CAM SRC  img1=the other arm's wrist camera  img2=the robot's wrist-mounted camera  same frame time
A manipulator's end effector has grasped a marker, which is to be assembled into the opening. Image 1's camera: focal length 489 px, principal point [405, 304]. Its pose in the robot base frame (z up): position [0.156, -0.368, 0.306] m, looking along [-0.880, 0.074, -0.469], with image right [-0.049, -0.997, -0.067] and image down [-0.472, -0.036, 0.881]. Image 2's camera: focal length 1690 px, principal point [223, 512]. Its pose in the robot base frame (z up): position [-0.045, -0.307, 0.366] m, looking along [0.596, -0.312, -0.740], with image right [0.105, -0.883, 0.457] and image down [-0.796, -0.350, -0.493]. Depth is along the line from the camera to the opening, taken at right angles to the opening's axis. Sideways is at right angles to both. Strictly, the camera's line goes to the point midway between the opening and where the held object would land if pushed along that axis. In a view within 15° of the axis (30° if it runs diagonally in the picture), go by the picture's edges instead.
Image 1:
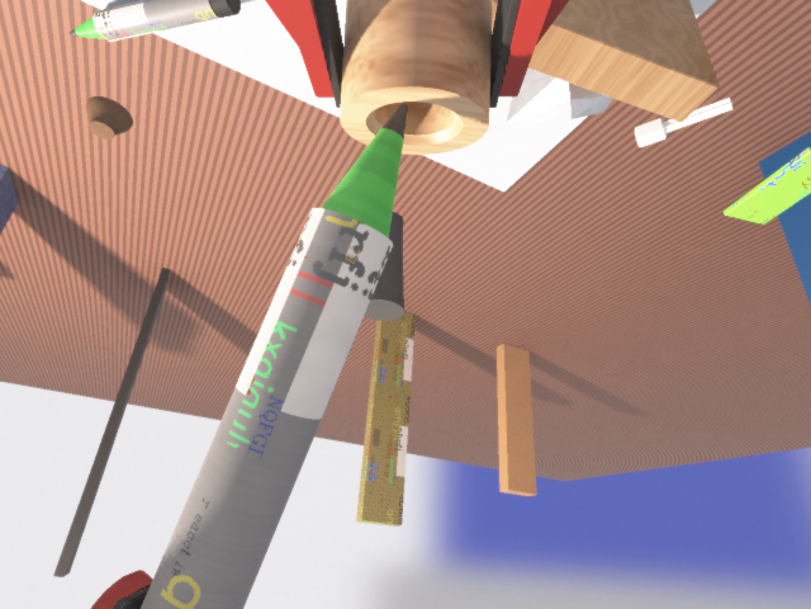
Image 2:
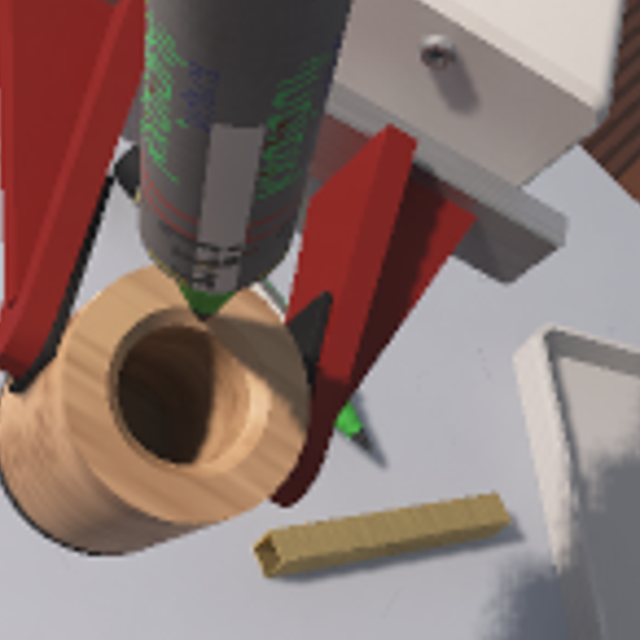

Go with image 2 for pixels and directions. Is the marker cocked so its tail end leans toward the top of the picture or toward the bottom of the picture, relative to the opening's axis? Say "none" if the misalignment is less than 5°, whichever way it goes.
Up
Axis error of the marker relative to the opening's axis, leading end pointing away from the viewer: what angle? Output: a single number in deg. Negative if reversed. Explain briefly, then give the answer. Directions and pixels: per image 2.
Leading end at [202, 315]
50 mm back along its center line: [234, 98]
If it were straight, that would be at [405, 179]
The difference has a component of 88.7 px toward the viewer
At about 9.51 px/mm, that's 88.7 / 9.51 = 9.3 mm
Its tail end leans asin(9.3 / 50) = 11° that way, so its leading end points away from the viewer
=> +11
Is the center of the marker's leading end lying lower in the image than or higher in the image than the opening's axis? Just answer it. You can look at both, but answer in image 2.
Higher
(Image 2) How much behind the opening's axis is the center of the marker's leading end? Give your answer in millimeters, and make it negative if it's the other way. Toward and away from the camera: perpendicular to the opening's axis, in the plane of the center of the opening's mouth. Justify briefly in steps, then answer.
Image 2: leading end at [202, 315], opening at [189, 392]
Image 1: leading end at [404, 105], opening at [414, 125]
Let g be the gap along the axis, d the offset away from image 2's camera, and s the offset downward in image 2
s ≈ -6.8 mm
In image 2 it looks 5.7 mm out along the axis: 0.41 g + 0.91 d + 0.04 s = 5.7
In image 1 it looks -3.5 mm out along the axis: 0.91 g - 0.35 d + 0.24 s = -3.5
Solving: g = 0.4 mm, d = 6.4 mm
=> +6.4
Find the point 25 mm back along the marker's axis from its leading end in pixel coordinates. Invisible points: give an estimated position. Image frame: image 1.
[354, 225]
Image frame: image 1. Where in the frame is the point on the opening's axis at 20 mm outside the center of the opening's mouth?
[410, 219]
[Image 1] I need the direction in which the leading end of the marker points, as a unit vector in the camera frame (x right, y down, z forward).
[0.38, -0.92, 0.08]
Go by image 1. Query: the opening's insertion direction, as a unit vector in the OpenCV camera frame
[0.04, -1.00, 0.08]
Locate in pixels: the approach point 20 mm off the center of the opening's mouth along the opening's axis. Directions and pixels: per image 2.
[257, 353]
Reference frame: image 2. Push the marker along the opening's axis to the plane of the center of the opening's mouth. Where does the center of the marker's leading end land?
[201, 315]
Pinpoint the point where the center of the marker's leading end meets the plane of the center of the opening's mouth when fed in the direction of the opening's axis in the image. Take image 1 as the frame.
[404, 103]
